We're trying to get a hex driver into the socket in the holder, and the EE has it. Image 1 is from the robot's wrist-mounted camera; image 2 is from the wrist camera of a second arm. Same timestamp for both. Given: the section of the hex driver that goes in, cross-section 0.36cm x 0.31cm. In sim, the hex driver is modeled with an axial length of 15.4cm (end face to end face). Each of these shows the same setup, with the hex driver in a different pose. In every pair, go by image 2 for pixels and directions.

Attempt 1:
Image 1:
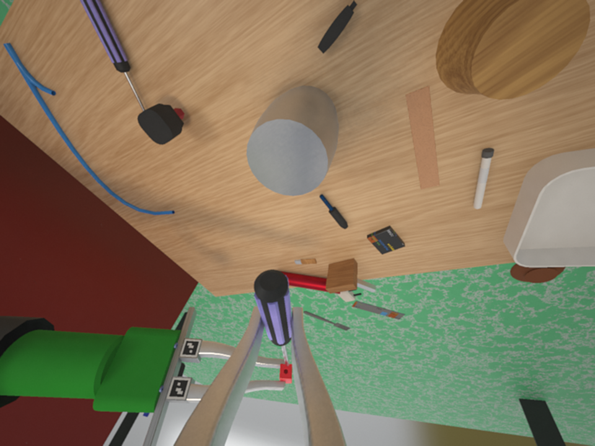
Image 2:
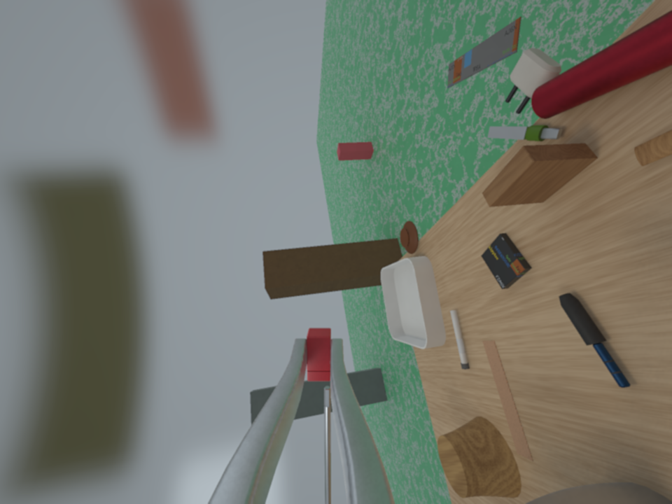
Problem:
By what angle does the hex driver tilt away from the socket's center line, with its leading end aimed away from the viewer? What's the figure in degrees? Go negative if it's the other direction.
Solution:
+2
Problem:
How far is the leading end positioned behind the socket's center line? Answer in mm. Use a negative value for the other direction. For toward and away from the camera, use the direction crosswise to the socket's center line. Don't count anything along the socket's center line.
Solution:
+1.0
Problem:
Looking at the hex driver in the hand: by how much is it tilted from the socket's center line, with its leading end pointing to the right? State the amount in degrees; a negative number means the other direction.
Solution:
0
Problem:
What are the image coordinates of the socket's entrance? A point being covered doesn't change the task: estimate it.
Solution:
(319, 374)

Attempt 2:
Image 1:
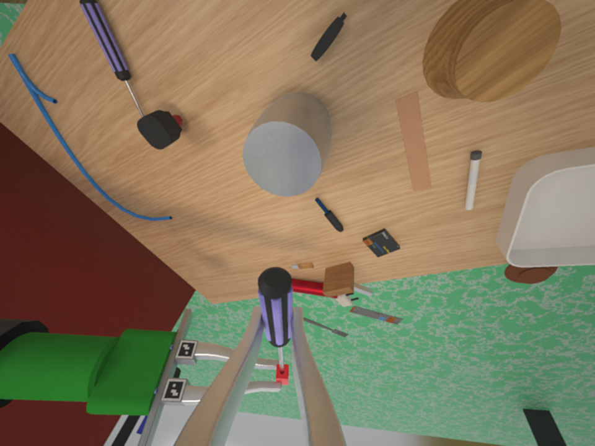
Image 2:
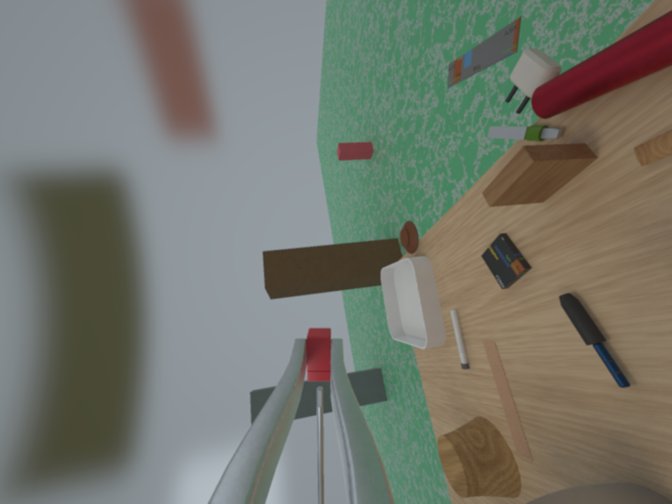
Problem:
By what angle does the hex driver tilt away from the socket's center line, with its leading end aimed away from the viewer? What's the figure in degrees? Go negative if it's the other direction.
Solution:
0
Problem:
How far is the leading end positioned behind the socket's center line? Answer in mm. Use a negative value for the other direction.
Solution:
+0.1
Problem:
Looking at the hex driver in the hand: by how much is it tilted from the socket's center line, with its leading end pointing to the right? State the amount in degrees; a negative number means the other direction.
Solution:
0
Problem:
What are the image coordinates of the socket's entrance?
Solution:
(319, 374)

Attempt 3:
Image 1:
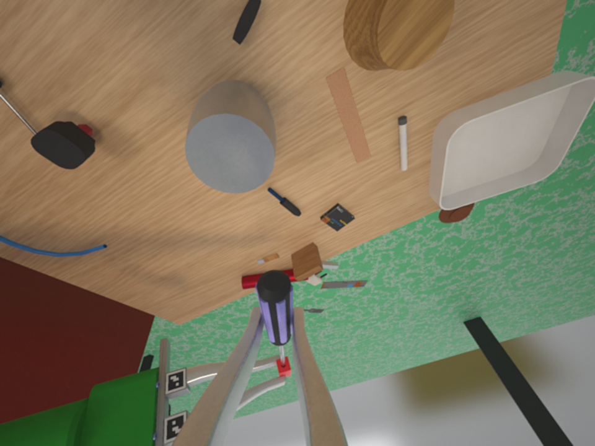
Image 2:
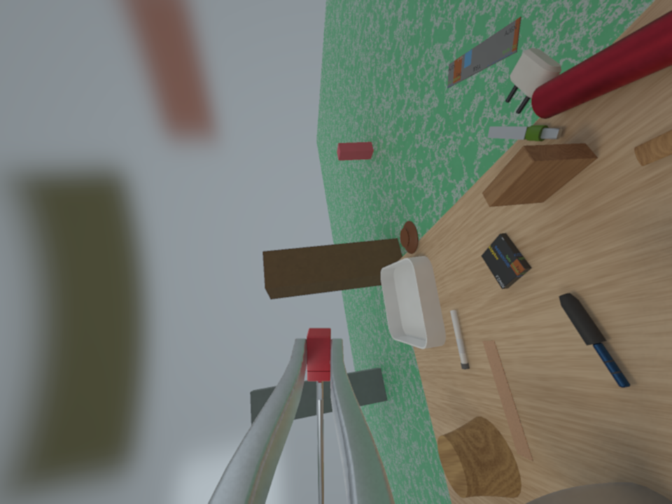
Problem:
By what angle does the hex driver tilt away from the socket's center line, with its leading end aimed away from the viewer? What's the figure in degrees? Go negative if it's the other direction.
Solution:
0
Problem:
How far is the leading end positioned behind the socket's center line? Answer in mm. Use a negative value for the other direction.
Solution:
+0.1
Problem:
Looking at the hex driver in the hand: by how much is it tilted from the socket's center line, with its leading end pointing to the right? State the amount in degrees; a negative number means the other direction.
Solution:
0
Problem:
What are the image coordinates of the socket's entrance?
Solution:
(319, 374)

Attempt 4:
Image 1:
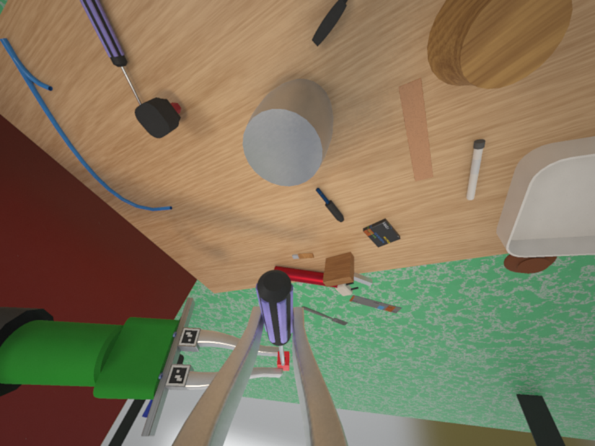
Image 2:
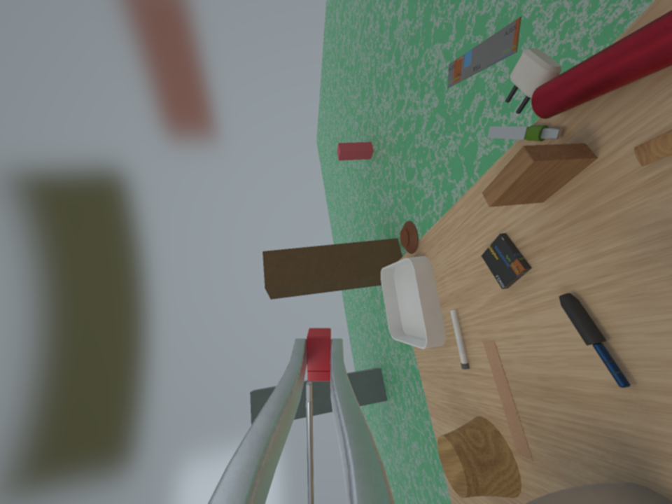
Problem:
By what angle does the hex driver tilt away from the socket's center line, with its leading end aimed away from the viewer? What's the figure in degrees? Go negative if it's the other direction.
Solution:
0
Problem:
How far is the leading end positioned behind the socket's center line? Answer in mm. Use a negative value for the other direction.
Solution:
+0.5
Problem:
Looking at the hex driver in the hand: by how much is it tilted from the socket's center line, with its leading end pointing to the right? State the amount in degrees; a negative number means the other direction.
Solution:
0
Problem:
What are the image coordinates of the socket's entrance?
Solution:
(319, 374)

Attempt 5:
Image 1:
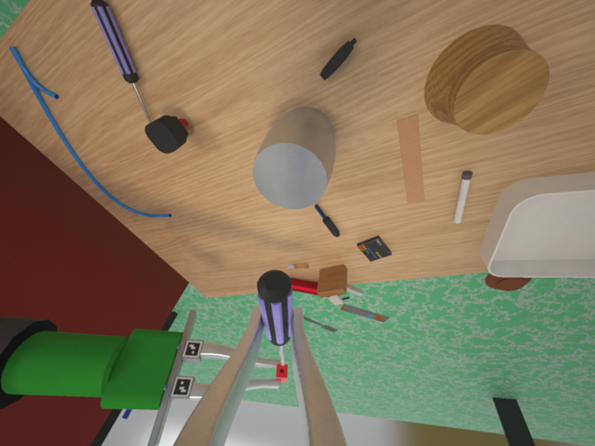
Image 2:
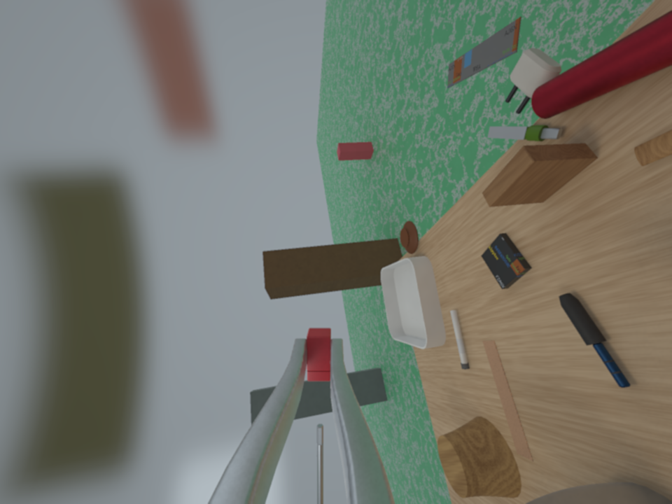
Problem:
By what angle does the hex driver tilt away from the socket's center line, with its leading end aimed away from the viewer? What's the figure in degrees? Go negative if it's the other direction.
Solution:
+3
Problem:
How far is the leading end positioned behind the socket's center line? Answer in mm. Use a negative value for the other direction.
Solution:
0.0
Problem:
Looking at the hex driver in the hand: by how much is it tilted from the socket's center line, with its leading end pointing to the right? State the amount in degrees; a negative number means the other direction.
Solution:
0
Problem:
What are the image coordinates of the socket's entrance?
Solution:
(319, 374)
